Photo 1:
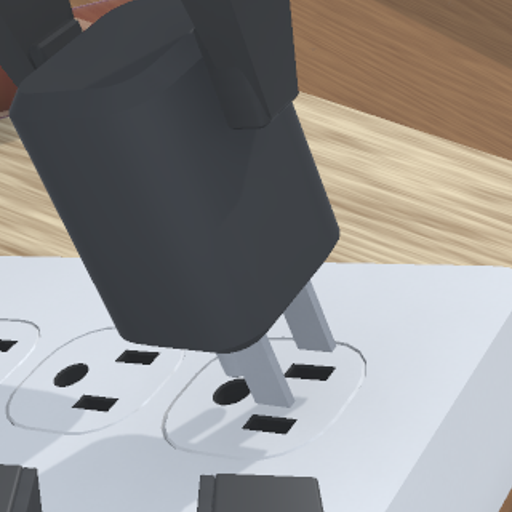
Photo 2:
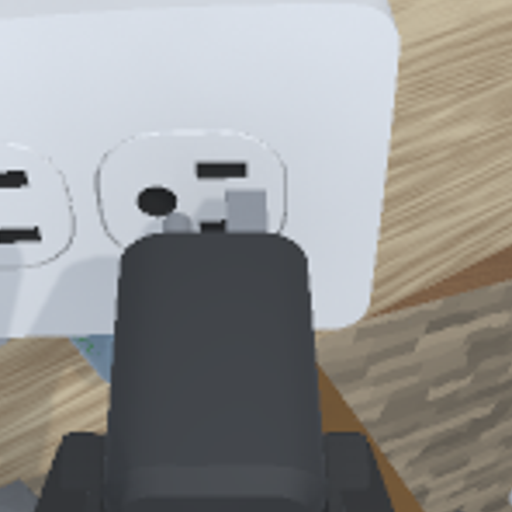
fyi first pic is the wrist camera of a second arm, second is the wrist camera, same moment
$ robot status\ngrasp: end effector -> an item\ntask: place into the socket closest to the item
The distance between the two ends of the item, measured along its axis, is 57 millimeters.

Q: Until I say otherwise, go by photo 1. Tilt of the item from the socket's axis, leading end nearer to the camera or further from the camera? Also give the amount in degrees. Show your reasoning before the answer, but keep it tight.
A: If it were straight, the item would be seen about 58° from end-on
It's seen about 56° from end-on
Its rear end leans 58 - 56 = 2° nearer to the camera, so its leading end points further from the camera
Final answer: 2 degrees further
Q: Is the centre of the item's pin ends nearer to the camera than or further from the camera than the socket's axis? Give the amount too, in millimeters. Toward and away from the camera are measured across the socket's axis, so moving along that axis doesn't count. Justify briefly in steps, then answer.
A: Photo 1: leading end at [270, 373], socket at [262, 394]
Photo 2: leading end at [213, 220], socket at [192, 200]
Let g be the gap along the axis, d the offset away from photo 1's camera, and s the offset to the right in photo 1
s ≈ 2.3 mm
In photo 1 it looks 2.6 mm out along the axis: 0.84 g + 0.55 d = 2.6
In photo 2 it looks 3.2 mm out along the axis: 0.66 g - 0.51 d - 0.56 s = 3.2
Solving: g = 4.8 mm, d = -2.6 mm
Final answer: 2.6 mm nearer
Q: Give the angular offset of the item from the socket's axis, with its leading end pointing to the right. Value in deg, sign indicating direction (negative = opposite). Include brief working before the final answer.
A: Leading end at [270, 373]
50 mm back along its center line: [144, 85]
If it were straight, that would be at [152, 78]
The difference has a component of 9.6 px to the left
At about 7.52 px/mm, that's 9.6 / 7.52 = 1.3 mm
Its rear end leans asin(1.3 / 50) = 1° that way, so its leading end points to the right
Final answer: 1
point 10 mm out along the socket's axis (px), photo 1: [241, 343]
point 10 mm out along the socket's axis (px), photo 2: [191, 242]
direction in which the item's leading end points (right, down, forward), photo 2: [0.02, -0.81, 0.59]
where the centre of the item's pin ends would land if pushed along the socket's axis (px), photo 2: [213, 201]
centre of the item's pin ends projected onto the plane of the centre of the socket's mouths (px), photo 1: [280, 397]
